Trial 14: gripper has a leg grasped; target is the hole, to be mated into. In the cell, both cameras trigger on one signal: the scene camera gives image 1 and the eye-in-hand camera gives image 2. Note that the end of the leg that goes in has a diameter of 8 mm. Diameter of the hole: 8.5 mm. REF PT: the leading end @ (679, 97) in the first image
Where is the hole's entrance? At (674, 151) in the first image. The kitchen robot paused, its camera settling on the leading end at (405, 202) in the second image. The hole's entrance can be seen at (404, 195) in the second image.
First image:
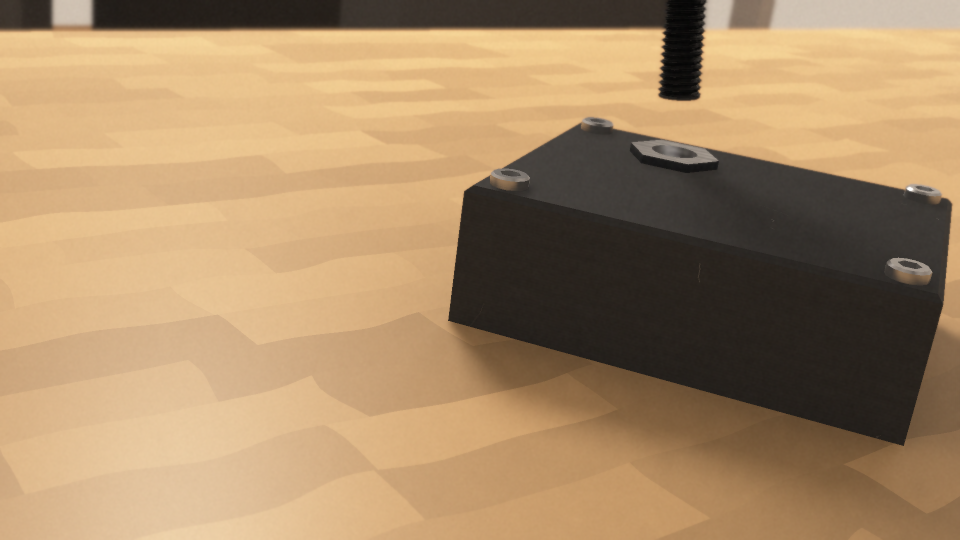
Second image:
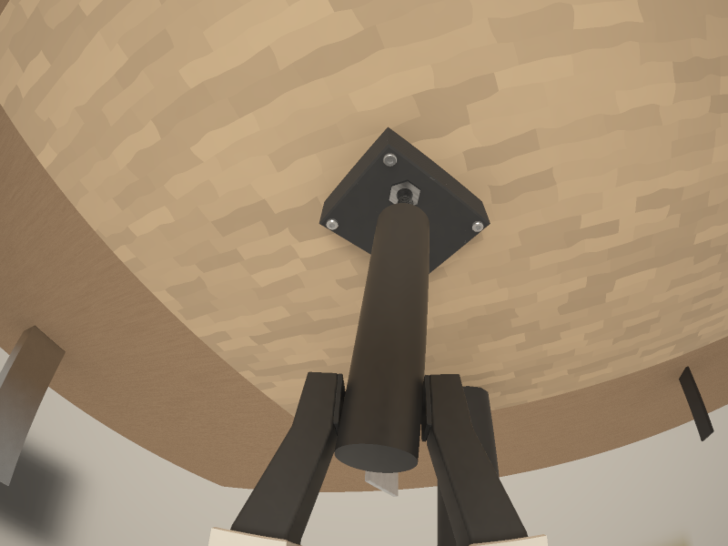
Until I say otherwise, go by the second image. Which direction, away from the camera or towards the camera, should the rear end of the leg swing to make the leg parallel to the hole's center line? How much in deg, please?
Away, 4 degrees
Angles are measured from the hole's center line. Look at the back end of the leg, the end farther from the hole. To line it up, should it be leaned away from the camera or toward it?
Away
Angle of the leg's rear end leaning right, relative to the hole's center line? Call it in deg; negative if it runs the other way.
-5
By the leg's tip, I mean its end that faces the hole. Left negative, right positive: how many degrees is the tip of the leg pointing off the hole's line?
5°
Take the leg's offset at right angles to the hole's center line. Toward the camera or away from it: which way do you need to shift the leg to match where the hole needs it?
Away
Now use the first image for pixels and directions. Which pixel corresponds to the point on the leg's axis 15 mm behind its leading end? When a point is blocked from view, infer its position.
(685, 14)
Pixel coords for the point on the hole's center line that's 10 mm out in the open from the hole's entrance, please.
(684, 98)
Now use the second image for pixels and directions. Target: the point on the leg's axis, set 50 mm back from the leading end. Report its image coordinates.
(398, 269)
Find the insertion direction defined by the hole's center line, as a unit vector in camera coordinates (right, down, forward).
[0.05, -0.69, 0.72]
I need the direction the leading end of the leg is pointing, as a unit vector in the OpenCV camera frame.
[0.14, -0.65, 0.75]
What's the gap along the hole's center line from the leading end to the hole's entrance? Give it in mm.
10 mm
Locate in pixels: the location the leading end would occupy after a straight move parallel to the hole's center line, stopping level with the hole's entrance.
(404, 192)
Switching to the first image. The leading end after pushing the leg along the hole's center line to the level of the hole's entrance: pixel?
(669, 148)
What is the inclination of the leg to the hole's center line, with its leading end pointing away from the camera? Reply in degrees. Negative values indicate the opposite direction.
-1
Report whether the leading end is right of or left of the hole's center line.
Left
